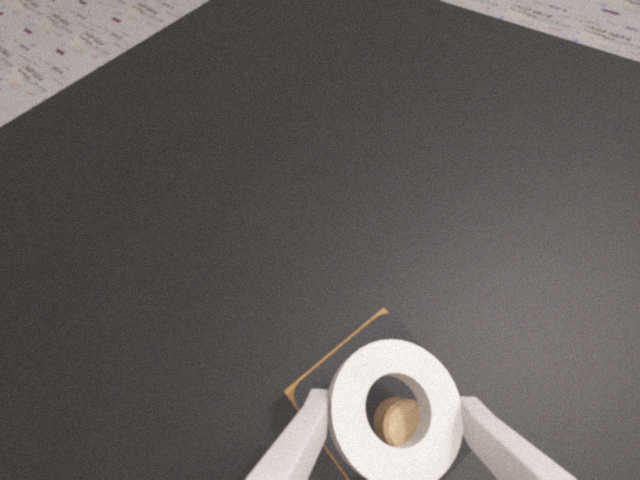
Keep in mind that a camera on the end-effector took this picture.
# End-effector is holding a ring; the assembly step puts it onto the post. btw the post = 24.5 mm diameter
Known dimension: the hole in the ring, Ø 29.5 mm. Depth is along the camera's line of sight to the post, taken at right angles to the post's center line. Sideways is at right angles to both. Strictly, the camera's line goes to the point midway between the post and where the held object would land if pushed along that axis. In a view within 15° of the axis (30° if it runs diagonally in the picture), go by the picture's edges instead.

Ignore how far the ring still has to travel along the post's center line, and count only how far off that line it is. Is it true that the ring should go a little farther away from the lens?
Yes
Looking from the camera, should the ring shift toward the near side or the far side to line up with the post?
Far side
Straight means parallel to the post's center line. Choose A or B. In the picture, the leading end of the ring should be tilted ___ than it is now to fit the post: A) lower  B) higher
B
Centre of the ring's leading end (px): (388, 409)
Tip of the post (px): (410, 428)
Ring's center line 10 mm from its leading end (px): (396, 409)
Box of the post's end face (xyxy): [388, 404, 431, 453]
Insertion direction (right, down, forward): [-0.08, 0.35, 0.93]
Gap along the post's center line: 6.1 mm
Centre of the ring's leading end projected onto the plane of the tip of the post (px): (385, 408)
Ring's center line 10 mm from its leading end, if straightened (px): (394, 411)
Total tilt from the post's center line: 7 deg
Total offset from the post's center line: 14.0 mm
